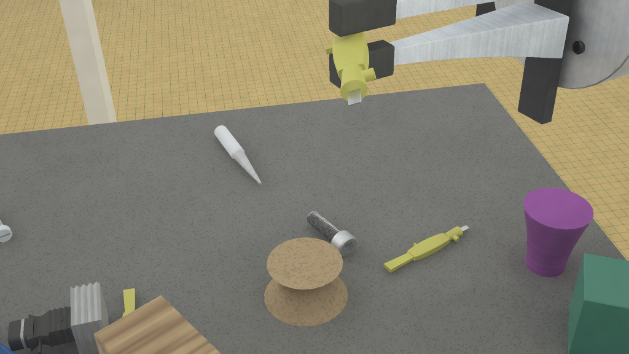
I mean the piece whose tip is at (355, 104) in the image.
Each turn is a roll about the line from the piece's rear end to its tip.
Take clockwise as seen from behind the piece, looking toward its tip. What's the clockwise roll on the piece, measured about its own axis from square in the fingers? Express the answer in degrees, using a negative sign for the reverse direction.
18
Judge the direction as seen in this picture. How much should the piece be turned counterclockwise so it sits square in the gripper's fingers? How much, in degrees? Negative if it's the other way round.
-18
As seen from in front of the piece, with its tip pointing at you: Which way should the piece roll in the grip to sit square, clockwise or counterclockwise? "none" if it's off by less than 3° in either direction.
clockwise
